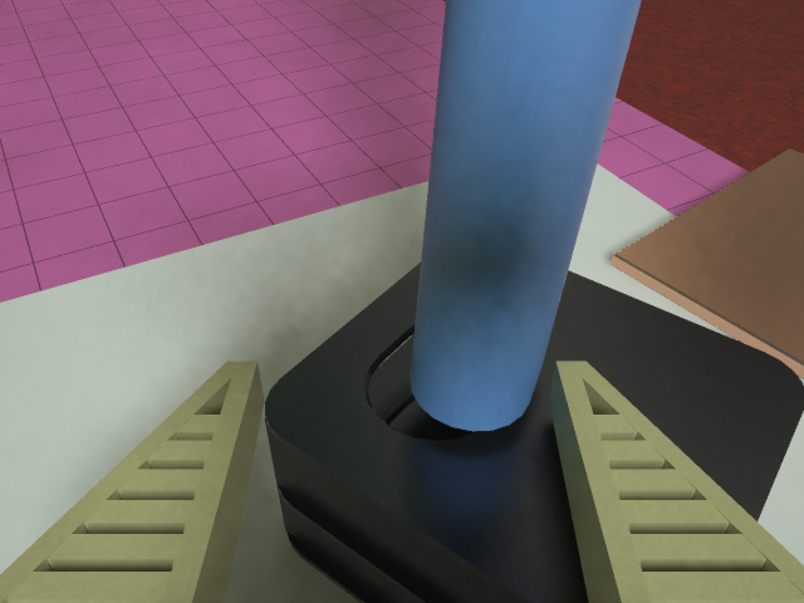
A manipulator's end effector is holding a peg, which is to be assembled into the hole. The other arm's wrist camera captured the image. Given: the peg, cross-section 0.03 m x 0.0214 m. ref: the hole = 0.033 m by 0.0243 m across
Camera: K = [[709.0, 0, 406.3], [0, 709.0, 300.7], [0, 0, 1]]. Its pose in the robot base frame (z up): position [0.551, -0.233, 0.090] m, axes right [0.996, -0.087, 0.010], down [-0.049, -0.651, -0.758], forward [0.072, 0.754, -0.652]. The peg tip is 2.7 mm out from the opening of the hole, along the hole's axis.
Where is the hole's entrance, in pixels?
(448, 371)

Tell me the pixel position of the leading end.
(477, 370)

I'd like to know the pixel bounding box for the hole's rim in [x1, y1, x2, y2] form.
[368, 315, 525, 437]

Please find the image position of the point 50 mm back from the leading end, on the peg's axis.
(524, 115)

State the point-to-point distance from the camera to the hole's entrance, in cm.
13.3 cm

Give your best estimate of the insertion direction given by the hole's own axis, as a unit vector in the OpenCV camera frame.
[-0.01, 0.76, 0.65]

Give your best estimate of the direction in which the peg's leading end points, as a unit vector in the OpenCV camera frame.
[-0.06, 0.75, 0.66]

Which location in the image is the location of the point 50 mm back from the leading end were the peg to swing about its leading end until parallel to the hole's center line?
(504, 113)

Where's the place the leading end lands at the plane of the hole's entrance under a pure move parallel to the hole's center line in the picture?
(476, 381)

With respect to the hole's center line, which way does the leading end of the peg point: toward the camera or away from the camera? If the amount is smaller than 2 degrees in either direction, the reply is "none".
none

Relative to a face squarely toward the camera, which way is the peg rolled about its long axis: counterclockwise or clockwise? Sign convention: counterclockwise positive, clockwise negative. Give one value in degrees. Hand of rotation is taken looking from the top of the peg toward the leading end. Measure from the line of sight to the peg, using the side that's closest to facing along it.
-9

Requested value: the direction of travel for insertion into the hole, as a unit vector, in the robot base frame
[0.00, 0.00, -1.00]

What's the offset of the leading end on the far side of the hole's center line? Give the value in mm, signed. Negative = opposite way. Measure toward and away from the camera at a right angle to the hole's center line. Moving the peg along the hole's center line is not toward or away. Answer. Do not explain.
-1.9

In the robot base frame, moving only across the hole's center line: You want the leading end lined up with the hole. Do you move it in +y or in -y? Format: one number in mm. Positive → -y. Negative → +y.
-2.9

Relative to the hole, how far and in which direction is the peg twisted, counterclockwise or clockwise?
It's twisted 15° counterclockwise.

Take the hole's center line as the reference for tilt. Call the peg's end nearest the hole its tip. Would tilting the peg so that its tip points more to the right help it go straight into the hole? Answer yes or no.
yes

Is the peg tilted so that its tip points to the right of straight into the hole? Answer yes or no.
no

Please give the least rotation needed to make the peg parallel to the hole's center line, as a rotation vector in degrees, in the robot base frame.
[-1, -3, 0]

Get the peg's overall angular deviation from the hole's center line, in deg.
3 degrees
